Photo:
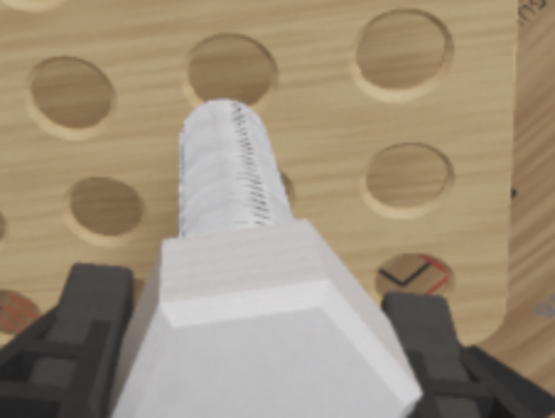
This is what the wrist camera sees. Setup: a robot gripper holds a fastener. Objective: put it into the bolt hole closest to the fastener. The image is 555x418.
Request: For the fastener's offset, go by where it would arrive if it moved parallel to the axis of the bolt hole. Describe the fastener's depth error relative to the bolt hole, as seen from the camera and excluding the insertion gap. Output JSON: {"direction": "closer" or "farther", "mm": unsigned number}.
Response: {"direction": "farther", "mm": 5.3}
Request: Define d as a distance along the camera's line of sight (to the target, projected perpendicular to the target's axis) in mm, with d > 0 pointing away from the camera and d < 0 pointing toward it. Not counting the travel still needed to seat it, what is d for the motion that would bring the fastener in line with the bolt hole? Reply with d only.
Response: -5.3
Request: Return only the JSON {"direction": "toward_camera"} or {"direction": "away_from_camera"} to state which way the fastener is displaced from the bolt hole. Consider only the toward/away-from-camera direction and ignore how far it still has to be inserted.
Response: {"direction": "away_from_camera"}
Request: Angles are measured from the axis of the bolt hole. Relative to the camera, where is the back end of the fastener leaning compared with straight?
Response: Toward the camera
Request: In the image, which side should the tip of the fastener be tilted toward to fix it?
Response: Right
